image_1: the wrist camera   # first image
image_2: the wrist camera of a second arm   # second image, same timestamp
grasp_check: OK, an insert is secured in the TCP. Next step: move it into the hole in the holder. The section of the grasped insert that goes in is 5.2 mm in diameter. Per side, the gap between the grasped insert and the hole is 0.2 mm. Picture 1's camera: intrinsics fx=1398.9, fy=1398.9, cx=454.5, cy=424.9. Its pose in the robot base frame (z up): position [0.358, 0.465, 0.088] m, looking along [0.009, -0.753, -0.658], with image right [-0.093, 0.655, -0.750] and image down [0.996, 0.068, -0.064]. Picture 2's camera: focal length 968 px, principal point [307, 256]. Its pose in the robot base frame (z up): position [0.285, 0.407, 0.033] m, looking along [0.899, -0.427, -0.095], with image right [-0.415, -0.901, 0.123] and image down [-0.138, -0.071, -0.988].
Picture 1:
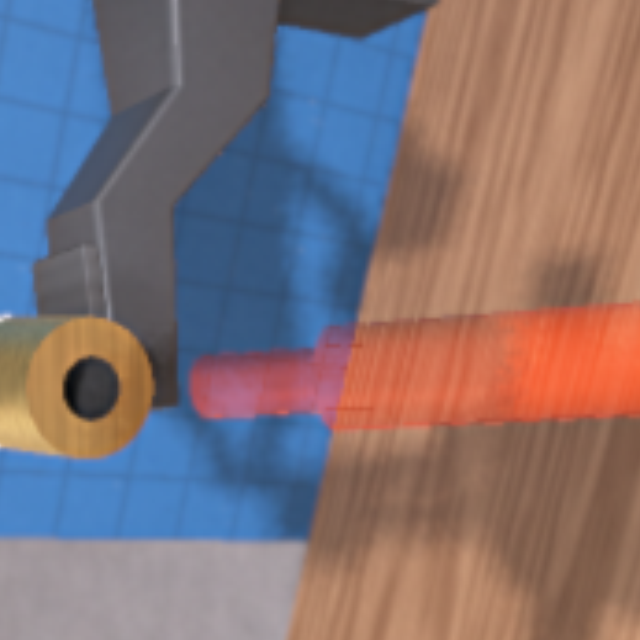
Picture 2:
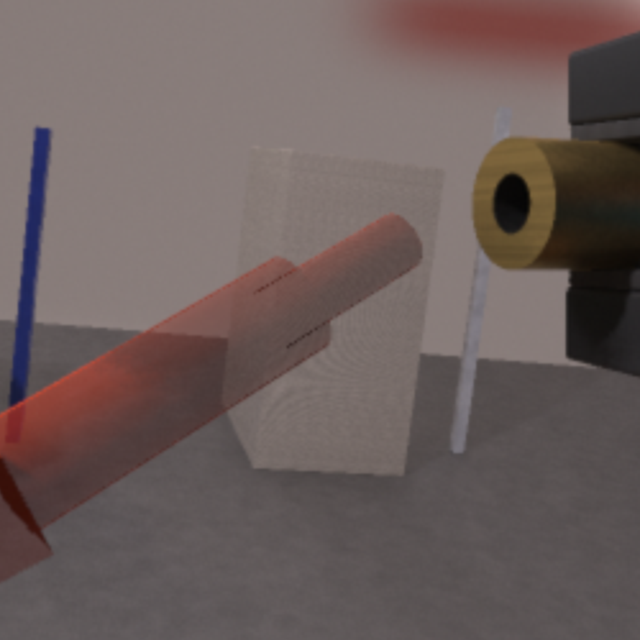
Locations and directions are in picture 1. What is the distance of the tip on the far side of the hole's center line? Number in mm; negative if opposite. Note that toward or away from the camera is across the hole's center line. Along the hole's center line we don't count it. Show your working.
Picture 1: tip at [204, 386], hole at [91, 388]
Picture 2: tip at [403, 239], hole at [511, 203]
Let g be the gap along the axis, d the offset away from picture 1's camera, and s the offset downward in picture 1
s ≈ -0.8 mm
In picture 1 it looks 9.0 mm out along the axis: 0.51 g + 0.86 d + 0.01 s = 9.0
In picture 2 it looks 9.1 mm out along the axis: 0.79 g + 0.03 d + 0.61 s = 9.1
Solving: g = 12.0 mm, d = 3.4 mm
Answer: 3.4

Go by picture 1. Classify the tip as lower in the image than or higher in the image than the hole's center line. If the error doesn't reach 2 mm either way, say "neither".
neither

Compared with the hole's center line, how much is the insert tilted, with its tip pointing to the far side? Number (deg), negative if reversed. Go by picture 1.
-26

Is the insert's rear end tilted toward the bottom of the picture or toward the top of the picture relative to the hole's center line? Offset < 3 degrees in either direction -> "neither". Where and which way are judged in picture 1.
up
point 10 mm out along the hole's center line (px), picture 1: [155, 393]
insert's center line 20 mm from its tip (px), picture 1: [431, 372]
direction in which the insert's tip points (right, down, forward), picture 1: [-0.95, 0.05, 0.32]
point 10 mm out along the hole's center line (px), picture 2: [419, 201]
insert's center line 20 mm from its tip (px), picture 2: [216, 353]
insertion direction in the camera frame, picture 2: [0.90, 0.00, 0.43]
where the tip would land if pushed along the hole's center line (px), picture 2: [513, 240]
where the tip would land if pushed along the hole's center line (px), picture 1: [126, 381]

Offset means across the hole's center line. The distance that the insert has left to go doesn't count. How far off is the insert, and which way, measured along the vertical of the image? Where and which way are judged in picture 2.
3.4 mm toward the bottom

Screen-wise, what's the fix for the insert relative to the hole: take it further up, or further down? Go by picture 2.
Take it further up on the screen.
